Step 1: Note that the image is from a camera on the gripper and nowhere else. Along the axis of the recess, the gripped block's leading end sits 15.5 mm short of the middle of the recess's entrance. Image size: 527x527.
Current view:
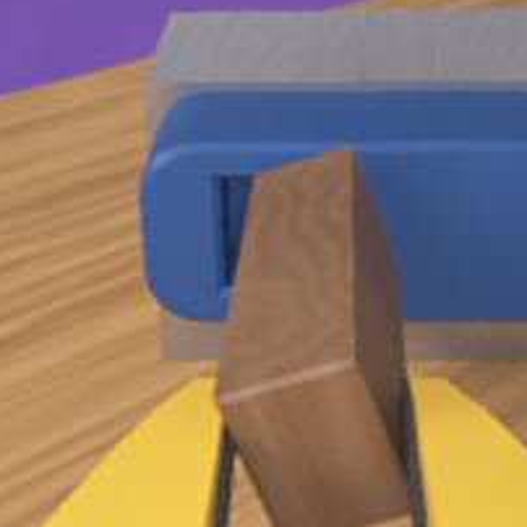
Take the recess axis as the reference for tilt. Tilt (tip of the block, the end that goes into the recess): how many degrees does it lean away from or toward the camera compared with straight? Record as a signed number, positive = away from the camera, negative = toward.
2°
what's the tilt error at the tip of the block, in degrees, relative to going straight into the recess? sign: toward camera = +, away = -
-2°
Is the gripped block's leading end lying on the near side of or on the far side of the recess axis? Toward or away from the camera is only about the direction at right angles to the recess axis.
Near side
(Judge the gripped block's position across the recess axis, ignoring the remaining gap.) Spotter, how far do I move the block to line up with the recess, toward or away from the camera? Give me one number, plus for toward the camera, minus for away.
-13.4 mm
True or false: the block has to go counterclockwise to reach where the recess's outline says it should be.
False.
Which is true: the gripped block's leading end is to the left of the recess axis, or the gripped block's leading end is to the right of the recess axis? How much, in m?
0.0099 m right
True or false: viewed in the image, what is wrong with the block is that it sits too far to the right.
True
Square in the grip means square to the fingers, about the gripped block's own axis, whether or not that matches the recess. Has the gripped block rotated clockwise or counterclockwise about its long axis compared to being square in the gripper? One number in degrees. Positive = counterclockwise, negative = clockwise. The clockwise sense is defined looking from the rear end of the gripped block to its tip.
20
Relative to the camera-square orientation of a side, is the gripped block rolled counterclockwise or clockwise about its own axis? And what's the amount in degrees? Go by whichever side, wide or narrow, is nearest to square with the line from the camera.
22° counterclockwise
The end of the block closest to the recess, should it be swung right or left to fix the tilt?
It should be swung left.
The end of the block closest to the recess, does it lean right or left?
It leans right.
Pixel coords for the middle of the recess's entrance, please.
[269, 237]
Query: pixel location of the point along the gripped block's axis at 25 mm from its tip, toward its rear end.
[323, 294]
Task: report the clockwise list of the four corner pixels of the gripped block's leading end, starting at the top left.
[260, 177], [349, 148], [390, 255], [304, 281]
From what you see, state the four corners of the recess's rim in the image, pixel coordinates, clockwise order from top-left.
[219, 182], [317, 181], [318, 290], [224, 290]
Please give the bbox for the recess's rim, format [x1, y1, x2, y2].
[219, 181, 318, 290]
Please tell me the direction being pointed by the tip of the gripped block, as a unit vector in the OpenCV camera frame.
[0.06, -0.32, 0.95]
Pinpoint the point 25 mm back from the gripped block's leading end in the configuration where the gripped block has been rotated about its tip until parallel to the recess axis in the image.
[328, 300]
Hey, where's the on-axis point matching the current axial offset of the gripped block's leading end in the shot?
[266, 283]
